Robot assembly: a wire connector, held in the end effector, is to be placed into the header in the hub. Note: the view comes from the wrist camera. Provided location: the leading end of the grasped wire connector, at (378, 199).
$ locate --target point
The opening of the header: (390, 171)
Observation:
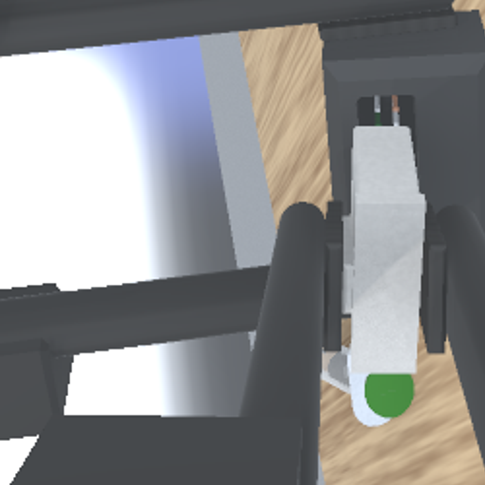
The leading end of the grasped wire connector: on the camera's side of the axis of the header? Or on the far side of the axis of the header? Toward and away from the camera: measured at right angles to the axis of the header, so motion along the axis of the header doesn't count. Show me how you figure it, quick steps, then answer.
Leading end at (378, 199), header at (390, 171)
Gap along the axis ≈ 4.1 mm
Pushed straight in, it lands at (377, 181)
Its miss has a component of 10.0 px away from the camera
Scale that way ≈ 6.19 px/mm
Offset = 10.0 / 6.19 = 1.6 mm
Answer: far side
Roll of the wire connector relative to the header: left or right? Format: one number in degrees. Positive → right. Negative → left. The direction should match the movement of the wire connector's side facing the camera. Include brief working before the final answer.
Across its leading end, its midline runs from (350, 198) to (406, 199)
Matched to the header, that would run from (351, 200) to (406, 197)
So it's rolled about 5° right
Answer: 5
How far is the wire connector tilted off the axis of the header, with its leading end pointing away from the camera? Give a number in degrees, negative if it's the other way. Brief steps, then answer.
If it were straight, the wire connector would be seen about 35° from end-on
It's seen about 35° from end-on
Its back end leans 35 - 35 = 0°
Answer: 0
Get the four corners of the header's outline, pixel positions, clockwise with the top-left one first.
(355, 97), (416, 94), (422, 240), (365, 243)
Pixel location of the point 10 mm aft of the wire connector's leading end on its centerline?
(382, 245)
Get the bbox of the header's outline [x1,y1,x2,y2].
[355, 94, 422, 243]
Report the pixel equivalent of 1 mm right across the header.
7.2
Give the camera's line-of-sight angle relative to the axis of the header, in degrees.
33
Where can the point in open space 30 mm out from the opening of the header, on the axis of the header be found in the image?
(400, 322)
